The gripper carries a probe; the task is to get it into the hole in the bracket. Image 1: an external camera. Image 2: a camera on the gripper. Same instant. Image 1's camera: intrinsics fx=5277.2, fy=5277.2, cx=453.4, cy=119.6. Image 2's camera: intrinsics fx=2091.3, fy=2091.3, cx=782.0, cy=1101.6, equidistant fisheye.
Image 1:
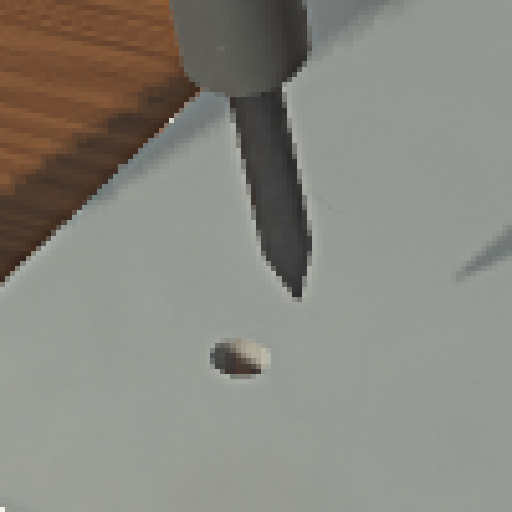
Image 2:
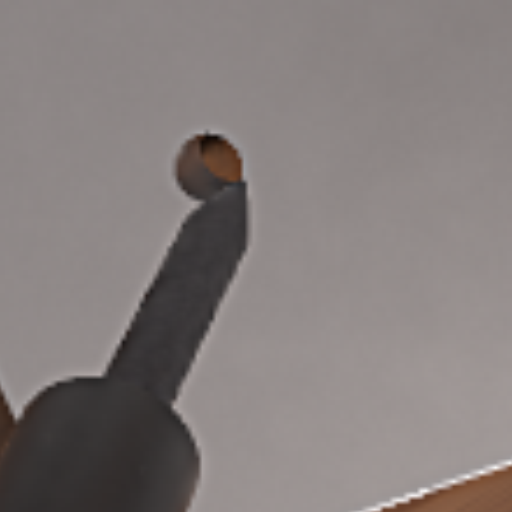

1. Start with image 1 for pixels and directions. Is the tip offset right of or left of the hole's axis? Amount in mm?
4.6 mm right

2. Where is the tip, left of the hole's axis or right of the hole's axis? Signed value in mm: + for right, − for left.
+4.6

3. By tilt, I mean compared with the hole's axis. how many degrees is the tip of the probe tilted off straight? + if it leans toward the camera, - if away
-10.5°

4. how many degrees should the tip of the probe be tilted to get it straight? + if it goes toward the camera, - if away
+10.5°

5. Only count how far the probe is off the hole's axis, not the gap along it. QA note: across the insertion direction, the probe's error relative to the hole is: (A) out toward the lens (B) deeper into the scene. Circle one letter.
A

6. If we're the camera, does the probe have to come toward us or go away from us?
away from us
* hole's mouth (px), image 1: [240, 357]
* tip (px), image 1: [297, 297]
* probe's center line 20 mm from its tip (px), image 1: [265, 140]
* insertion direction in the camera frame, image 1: [-0.09, 0.80, 0.59]
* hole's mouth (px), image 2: [208, 168]
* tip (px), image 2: [242, 183]
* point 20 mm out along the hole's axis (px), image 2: [117, 242]
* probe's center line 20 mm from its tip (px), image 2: [160, 345]
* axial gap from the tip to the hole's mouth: 9.9 mm
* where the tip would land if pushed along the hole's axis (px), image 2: [280, 150]
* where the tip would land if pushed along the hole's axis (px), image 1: [289, 385]

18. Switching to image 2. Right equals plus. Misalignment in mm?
5.5 mm

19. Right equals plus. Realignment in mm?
-5.5 mm
